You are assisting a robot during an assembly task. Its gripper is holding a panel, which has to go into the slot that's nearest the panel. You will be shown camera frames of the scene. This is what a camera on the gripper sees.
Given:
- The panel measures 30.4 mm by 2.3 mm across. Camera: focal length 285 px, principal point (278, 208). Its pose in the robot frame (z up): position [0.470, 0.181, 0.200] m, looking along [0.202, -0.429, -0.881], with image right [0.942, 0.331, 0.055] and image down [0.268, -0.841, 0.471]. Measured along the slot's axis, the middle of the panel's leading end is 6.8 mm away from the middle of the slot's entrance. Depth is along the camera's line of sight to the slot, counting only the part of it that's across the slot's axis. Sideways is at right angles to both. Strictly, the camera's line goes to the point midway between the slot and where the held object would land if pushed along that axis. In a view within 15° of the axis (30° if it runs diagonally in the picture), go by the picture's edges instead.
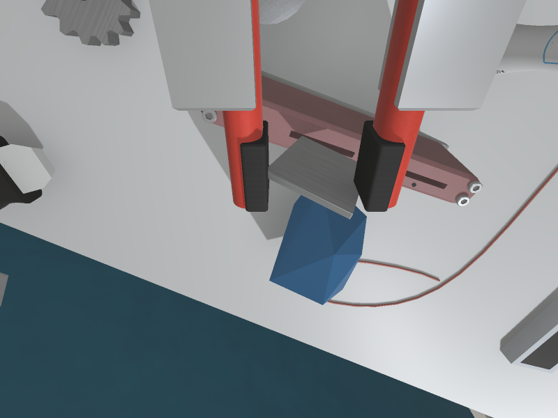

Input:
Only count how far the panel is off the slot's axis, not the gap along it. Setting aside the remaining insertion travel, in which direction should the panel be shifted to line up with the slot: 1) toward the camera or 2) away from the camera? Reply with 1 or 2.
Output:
1

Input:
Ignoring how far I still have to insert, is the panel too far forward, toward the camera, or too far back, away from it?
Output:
It's too far back.

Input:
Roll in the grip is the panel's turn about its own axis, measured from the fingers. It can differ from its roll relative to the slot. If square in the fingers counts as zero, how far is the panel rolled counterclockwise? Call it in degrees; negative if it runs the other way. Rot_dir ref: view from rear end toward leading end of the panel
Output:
-19

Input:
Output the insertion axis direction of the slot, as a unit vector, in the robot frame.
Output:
[0.00, 0.16, -0.99]

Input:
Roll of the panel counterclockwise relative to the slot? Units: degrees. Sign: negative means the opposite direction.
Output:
+1

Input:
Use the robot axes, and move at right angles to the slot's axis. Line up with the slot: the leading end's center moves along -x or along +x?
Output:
-x

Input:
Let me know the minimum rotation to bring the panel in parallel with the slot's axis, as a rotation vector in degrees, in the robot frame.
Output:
[-1, 21, 4]

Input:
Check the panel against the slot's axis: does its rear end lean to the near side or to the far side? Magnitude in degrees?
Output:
14° to the near side

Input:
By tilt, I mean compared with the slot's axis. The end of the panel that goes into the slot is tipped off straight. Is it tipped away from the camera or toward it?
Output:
away

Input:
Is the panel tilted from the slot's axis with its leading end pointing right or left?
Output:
right

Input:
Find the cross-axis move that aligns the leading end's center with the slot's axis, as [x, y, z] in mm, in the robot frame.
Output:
[-3.7, -0.5, -0.1]
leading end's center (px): (333, 152)
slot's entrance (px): (322, 144)
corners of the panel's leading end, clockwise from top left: (302, 135), (367, 166), (364, 170), (300, 140)
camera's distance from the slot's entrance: 13.2 cm
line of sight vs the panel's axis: 21°
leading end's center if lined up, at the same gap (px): (324, 151)
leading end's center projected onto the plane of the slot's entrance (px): (330, 146)
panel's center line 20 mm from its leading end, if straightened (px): (341, 176)
